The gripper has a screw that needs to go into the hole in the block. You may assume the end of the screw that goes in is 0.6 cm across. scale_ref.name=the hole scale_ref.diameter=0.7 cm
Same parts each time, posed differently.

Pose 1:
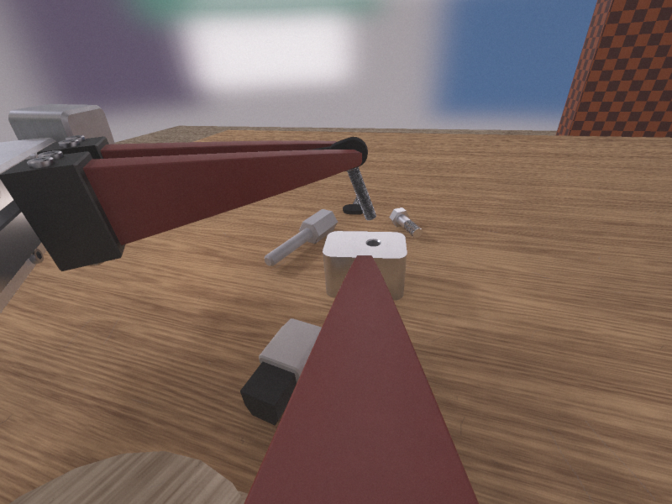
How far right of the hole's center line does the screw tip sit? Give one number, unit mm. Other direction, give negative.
-1.3

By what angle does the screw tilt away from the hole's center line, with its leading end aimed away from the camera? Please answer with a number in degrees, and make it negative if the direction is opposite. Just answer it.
5

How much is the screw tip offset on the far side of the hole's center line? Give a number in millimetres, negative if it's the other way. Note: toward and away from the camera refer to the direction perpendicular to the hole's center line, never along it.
0.4
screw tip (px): (371, 217)

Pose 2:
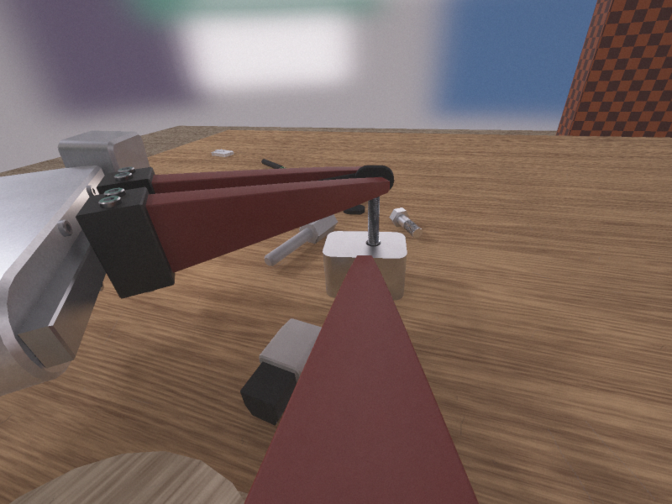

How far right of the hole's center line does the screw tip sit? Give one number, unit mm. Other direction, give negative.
0.0

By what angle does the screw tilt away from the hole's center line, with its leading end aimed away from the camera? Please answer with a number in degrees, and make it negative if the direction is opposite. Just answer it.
0

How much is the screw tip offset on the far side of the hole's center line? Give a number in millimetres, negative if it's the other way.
0.0
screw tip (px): (373, 242)

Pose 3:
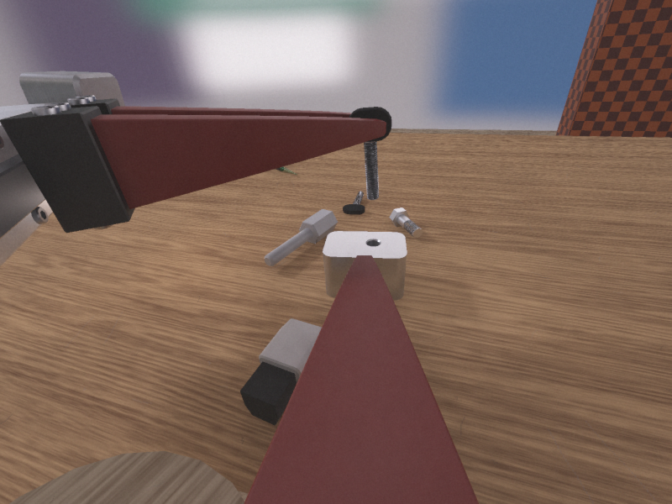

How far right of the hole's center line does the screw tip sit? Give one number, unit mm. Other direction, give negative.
-0.4

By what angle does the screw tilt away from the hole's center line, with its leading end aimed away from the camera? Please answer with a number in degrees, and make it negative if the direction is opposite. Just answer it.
7

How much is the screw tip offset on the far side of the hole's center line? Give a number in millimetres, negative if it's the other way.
-0.2
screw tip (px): (373, 197)

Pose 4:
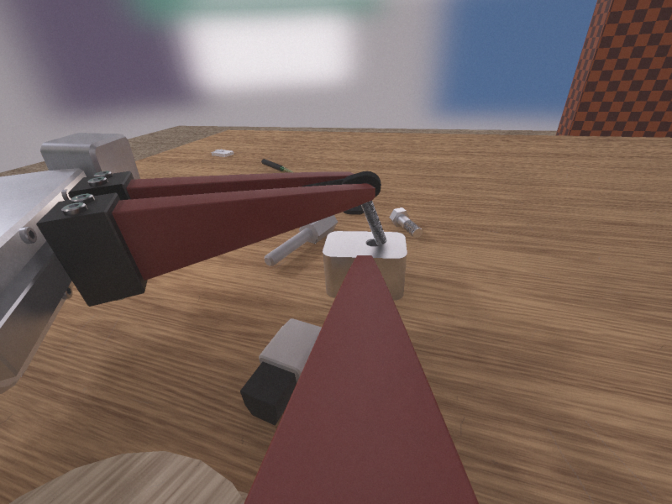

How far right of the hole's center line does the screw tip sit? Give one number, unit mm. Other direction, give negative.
4.4

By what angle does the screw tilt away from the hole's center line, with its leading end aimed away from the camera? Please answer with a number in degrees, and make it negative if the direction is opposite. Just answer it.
11

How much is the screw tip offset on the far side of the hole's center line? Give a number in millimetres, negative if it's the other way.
-0.8
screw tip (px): (381, 241)

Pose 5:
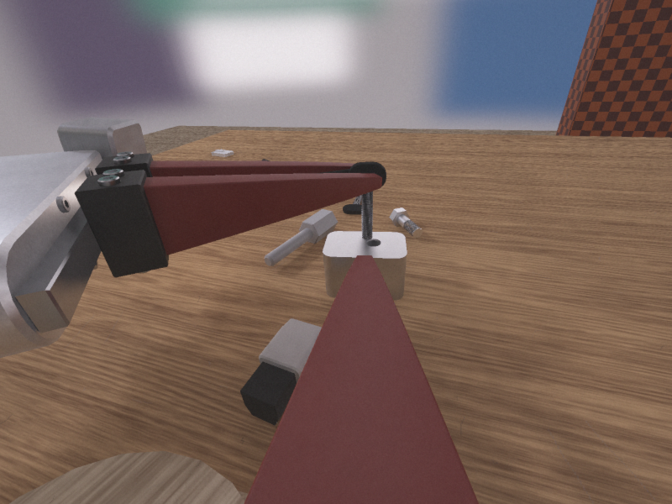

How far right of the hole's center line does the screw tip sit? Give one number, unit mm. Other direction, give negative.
-3.3

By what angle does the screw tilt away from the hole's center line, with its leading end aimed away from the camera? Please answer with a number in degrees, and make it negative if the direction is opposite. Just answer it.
0

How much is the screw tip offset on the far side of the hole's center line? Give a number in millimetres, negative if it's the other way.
5.3
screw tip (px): (367, 237)

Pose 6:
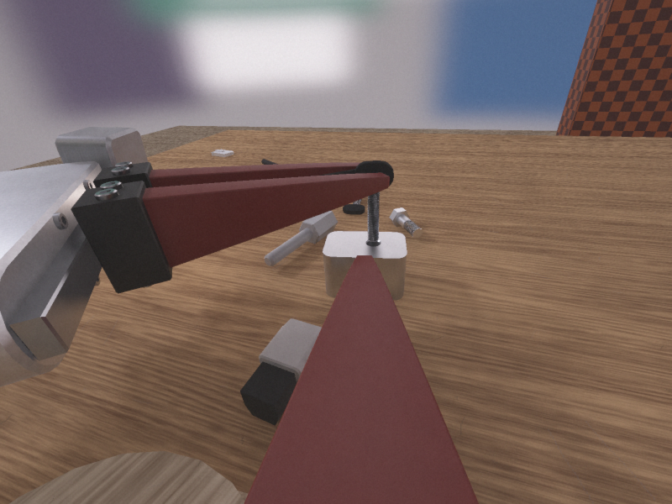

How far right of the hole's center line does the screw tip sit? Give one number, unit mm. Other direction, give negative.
-0.1

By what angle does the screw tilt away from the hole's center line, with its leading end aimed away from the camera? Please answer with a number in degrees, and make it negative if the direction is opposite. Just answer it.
0

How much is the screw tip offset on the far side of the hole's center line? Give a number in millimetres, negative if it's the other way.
-0.2
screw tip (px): (373, 239)

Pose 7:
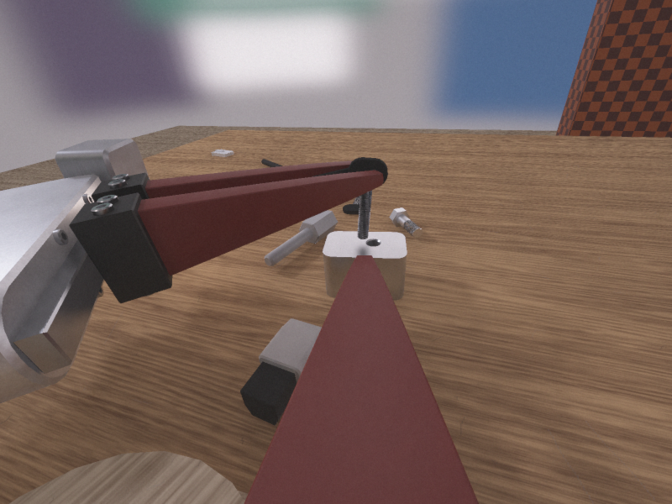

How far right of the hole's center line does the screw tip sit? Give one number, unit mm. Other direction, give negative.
-5.7

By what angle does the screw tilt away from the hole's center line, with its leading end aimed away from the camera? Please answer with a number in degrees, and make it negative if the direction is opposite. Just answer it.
-1

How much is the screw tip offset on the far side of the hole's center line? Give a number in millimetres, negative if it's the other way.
-0.5
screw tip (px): (362, 237)

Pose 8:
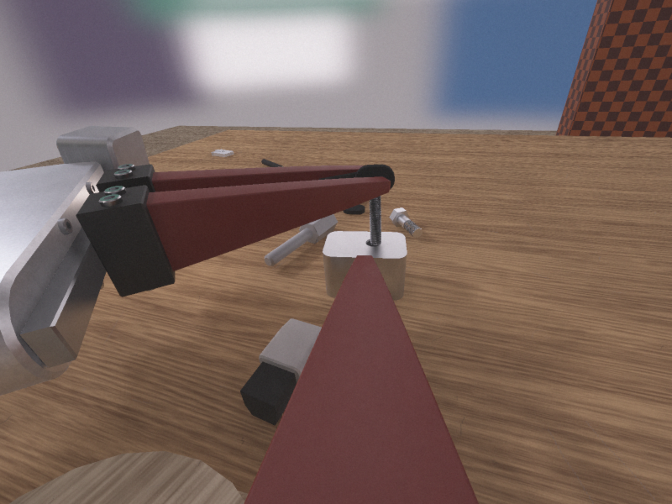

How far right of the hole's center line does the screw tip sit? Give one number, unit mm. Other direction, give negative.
1.3

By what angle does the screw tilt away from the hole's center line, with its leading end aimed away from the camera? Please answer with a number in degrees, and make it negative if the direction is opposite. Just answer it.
-2

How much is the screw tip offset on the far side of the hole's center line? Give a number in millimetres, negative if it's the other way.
-0.9
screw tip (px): (375, 242)
